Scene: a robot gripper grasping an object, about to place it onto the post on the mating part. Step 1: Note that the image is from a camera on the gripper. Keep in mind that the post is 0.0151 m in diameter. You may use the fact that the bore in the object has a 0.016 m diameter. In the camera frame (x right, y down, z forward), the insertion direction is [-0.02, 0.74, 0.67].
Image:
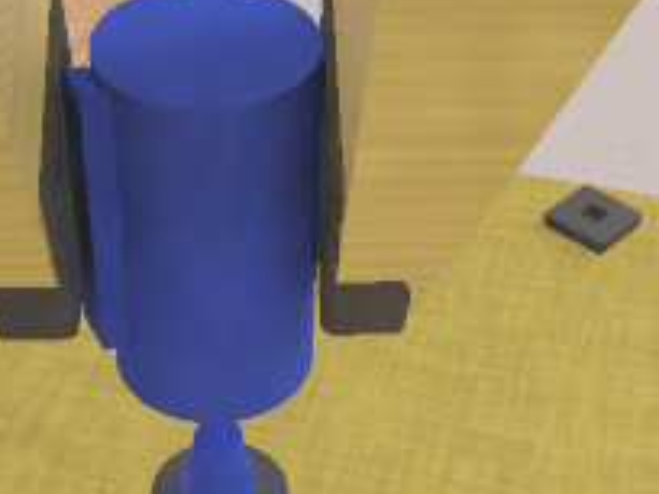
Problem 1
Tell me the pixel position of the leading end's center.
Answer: (215, 353)
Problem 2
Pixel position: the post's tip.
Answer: (218, 434)
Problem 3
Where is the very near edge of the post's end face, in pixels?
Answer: (218, 452)
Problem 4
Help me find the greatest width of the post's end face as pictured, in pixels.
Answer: 48 px
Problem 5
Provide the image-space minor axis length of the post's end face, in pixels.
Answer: 35 px
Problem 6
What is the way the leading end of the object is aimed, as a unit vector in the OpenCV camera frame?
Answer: [-0.02, 0.74, 0.67]
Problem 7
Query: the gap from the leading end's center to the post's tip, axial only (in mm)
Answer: 9 mm
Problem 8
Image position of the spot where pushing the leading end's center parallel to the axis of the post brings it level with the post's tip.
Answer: (217, 419)
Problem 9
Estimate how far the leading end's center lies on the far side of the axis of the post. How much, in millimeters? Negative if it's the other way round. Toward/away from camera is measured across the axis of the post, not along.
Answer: 2
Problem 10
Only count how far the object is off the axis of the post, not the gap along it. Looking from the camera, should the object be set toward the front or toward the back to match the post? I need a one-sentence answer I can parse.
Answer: It should be set toward the front.
